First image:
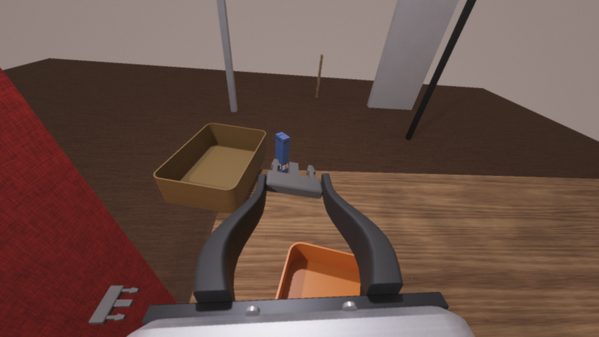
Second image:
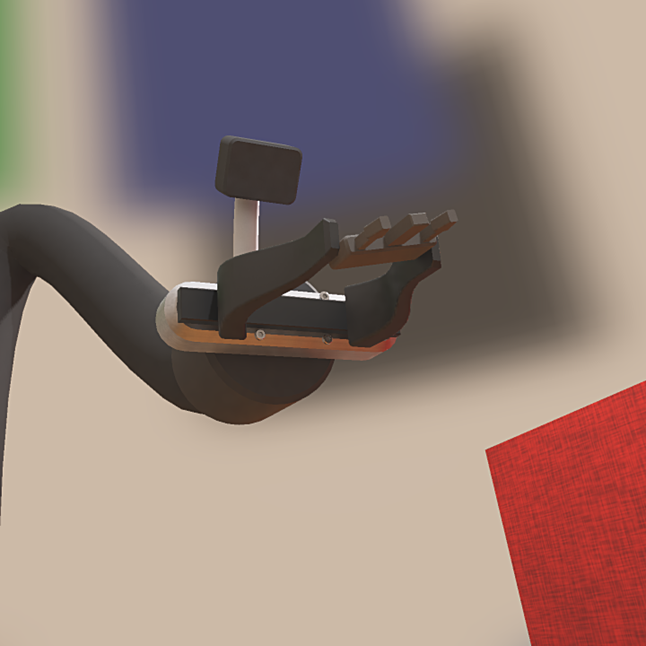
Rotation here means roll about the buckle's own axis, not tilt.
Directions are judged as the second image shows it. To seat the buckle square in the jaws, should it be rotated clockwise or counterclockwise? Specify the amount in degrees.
13 degrees clockwise
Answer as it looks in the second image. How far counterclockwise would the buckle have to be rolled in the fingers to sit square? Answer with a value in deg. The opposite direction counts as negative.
-13
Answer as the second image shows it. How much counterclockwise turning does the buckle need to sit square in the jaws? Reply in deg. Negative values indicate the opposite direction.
-13
